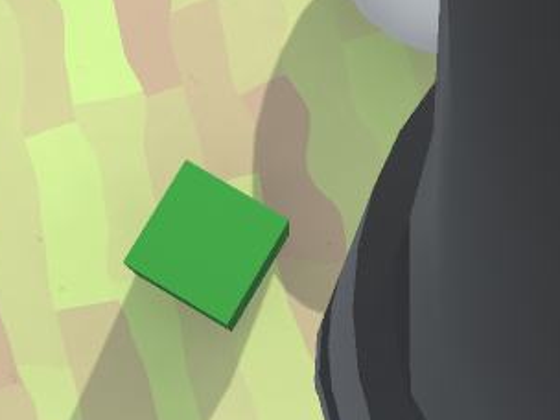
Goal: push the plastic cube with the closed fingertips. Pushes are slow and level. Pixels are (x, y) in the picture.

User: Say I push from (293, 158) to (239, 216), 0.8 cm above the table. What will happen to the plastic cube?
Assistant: It slides along with almost no turn.
